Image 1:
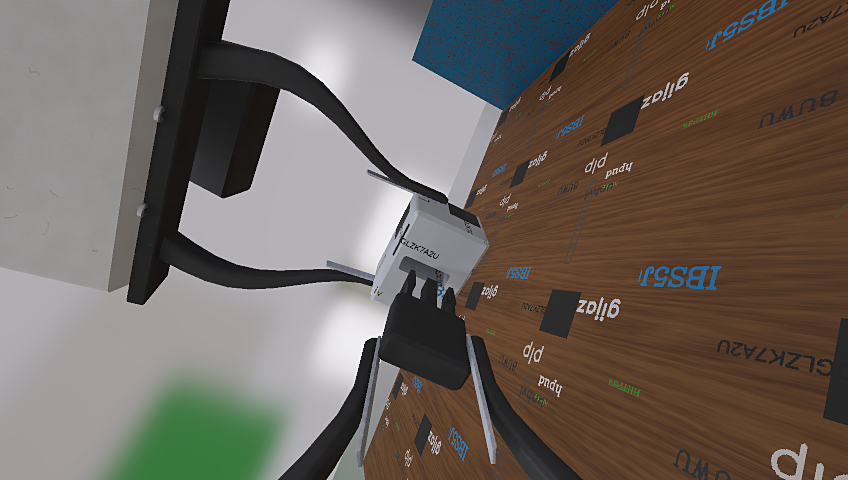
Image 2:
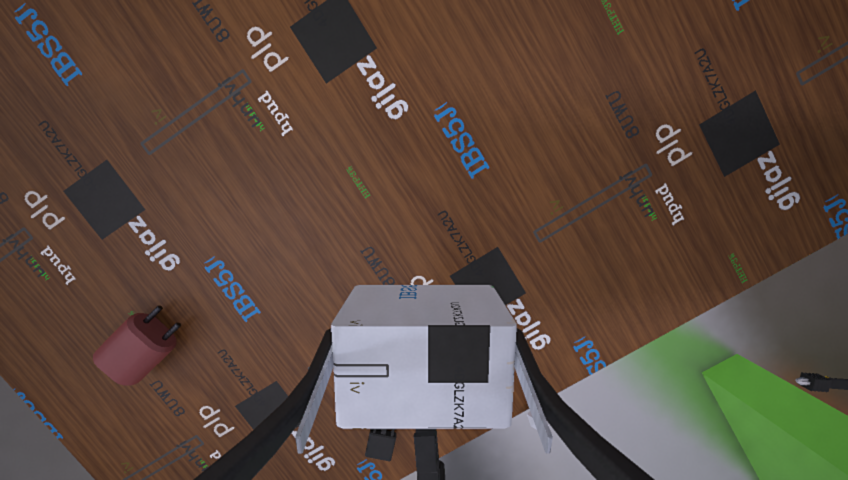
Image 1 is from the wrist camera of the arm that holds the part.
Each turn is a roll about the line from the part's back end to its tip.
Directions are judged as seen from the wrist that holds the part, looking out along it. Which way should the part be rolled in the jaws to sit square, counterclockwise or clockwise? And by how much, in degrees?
counterclockwise, 27 degrees

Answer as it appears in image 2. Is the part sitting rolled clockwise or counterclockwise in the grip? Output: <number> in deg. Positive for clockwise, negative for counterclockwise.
-27

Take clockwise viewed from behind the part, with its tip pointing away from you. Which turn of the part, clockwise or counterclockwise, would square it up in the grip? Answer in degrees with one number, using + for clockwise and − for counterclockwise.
-27

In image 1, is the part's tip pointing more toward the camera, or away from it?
away
